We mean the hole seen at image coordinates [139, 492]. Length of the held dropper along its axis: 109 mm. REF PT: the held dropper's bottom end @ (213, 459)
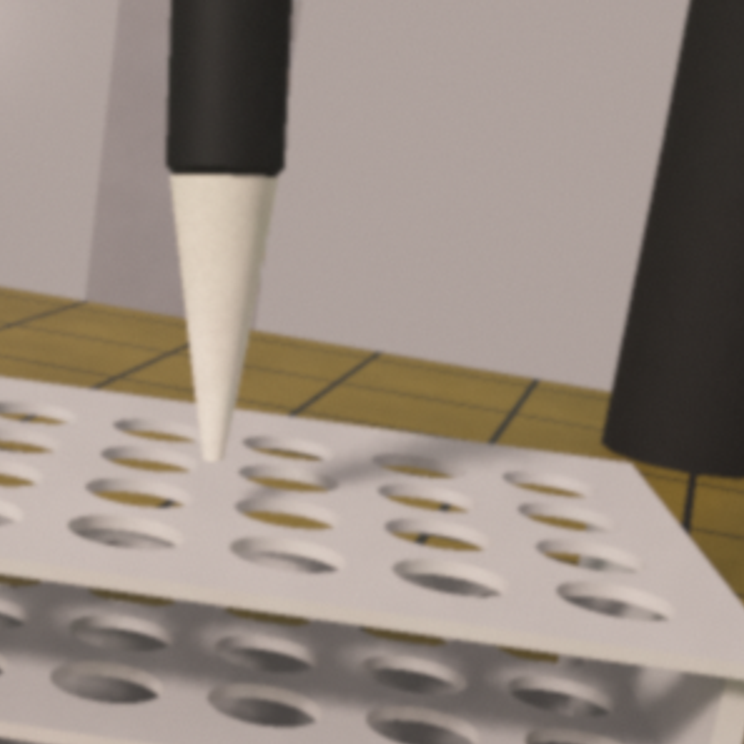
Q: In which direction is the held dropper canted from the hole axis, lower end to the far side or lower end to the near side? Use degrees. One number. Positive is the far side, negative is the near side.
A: -6

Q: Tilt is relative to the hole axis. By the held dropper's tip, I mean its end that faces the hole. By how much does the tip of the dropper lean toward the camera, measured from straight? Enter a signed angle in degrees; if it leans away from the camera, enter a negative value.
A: 6°

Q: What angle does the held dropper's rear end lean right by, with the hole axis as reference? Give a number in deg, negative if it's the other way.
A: -6

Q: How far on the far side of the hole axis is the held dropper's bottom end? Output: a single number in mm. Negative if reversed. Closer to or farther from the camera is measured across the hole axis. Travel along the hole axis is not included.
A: -1

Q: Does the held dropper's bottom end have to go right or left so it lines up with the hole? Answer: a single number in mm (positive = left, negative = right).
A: 8

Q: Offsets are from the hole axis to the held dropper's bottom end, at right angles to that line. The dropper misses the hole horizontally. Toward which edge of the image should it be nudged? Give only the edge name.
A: left

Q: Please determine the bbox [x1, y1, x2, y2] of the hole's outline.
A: [85, 477, 193, 507]

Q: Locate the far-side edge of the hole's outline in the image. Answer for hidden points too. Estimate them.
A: (141, 479)

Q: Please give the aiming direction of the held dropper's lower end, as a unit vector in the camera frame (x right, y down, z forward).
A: [-0.03, 0.97, 0.22]

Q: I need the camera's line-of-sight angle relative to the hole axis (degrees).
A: 76

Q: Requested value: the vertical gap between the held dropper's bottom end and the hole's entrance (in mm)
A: 5

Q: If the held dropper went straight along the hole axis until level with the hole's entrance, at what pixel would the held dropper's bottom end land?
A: (207, 503)

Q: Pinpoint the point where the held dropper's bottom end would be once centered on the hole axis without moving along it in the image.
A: (144, 449)

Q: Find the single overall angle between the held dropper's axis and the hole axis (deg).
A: 8
